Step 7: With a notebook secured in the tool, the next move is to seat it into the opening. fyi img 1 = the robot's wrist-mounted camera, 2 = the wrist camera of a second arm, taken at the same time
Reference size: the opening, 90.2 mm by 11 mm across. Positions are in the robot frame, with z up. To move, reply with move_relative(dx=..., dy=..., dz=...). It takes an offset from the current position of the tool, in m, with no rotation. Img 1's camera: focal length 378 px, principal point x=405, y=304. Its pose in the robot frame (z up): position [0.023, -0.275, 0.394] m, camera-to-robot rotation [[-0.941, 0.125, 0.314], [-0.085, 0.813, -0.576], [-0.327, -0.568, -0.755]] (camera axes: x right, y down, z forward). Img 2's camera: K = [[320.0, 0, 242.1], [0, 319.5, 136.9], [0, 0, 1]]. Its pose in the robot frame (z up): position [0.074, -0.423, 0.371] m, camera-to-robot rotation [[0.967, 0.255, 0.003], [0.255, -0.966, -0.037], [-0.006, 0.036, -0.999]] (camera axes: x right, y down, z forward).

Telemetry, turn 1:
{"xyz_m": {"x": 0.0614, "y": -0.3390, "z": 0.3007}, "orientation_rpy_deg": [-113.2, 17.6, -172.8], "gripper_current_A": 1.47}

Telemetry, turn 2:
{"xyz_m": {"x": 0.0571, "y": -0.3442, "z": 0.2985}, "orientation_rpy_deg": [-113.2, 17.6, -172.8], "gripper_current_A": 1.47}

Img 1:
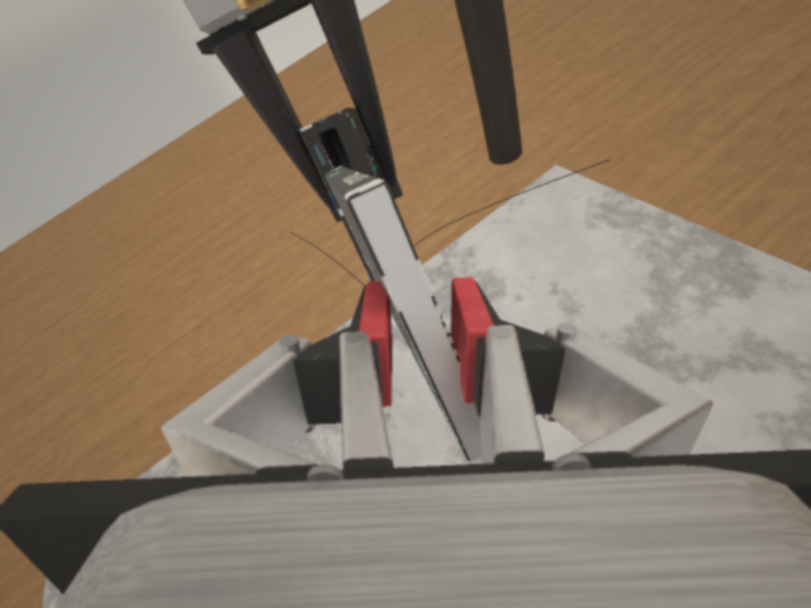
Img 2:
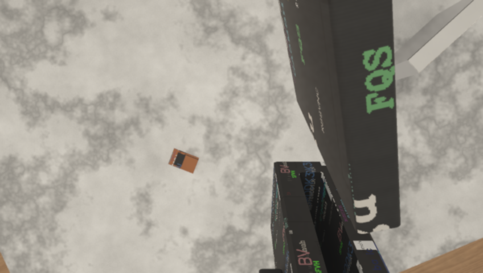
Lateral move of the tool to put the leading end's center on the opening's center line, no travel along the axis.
move_relative(dx=0.0028, dy=-0.0073, dz=0.0169)
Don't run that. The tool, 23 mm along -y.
move_relative(dx=0.0000, dy=-0.0230, dz=0.0000)
